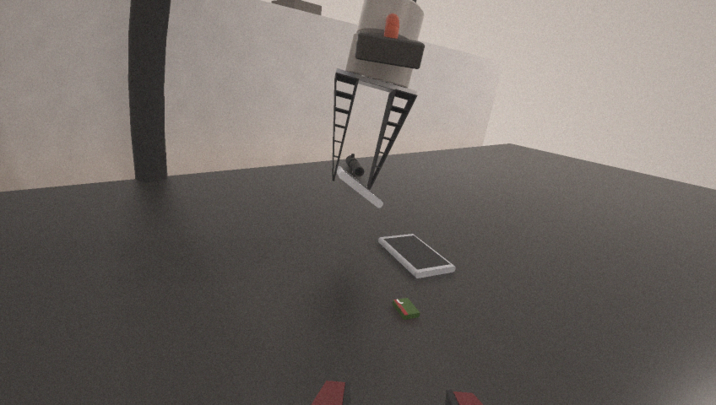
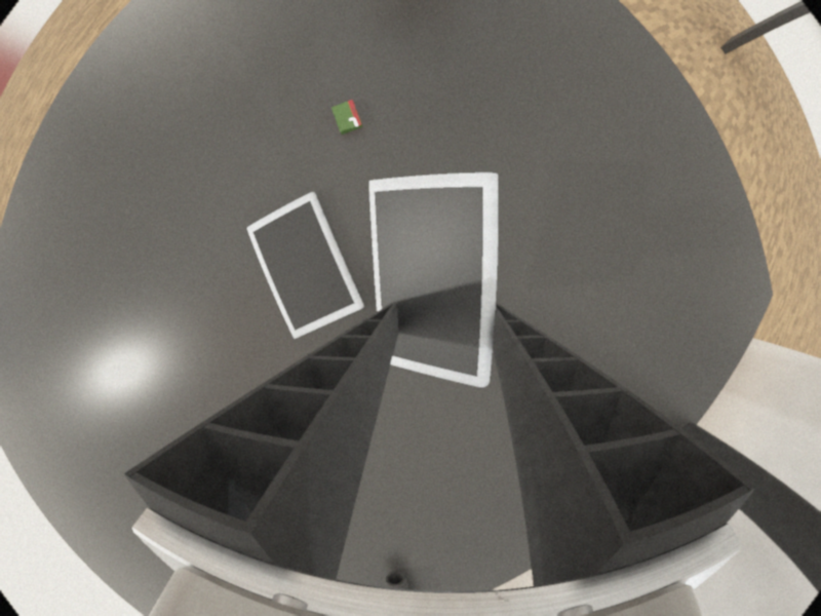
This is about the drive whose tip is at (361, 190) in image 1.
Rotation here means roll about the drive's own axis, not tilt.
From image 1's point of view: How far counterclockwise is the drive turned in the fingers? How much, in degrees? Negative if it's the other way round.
-24.5
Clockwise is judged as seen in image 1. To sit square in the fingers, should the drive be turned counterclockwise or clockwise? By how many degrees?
counterclockwise, 24.5 degrees
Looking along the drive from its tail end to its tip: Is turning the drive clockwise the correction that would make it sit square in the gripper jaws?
yes
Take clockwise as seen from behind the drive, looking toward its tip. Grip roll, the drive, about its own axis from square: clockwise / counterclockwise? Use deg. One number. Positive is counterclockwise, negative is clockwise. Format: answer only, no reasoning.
24.5
